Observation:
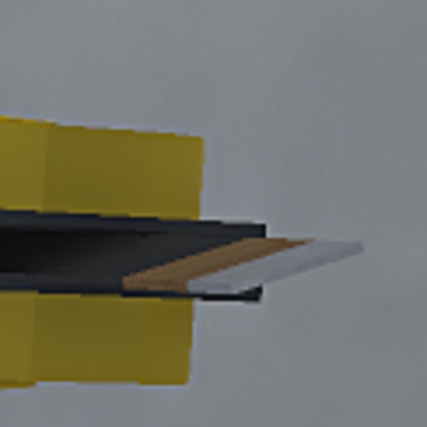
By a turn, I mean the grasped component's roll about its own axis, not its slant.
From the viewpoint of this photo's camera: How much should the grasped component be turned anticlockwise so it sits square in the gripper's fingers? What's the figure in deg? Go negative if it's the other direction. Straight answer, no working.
-17.3

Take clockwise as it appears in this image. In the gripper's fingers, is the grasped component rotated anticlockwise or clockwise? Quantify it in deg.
17.3 degrees anticlockwise

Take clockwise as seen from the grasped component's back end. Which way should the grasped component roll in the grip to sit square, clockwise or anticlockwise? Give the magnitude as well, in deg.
17.3 degrees anticlockwise

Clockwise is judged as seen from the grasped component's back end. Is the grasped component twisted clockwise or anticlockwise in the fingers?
Clockwise
